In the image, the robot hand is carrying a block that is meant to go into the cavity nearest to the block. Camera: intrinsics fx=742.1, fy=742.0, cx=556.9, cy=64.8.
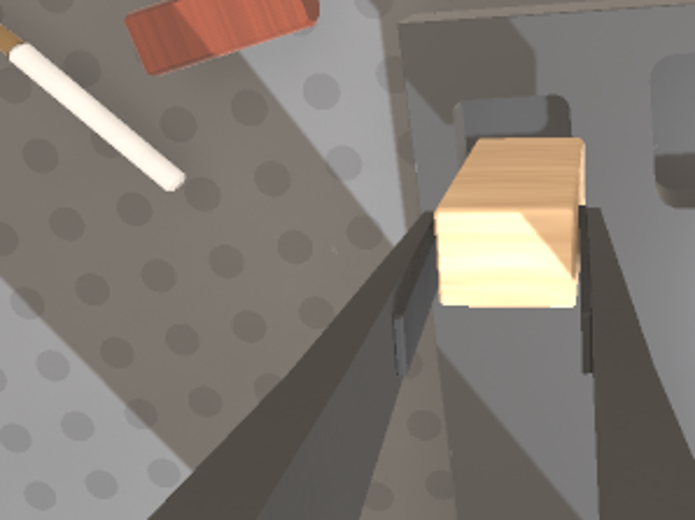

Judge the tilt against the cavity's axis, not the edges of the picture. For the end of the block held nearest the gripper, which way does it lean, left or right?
left
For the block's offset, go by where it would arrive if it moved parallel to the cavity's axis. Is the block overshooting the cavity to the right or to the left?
right
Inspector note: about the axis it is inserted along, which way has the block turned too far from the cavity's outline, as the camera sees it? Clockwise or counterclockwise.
clockwise
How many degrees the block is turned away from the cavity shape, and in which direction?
3° clockwise
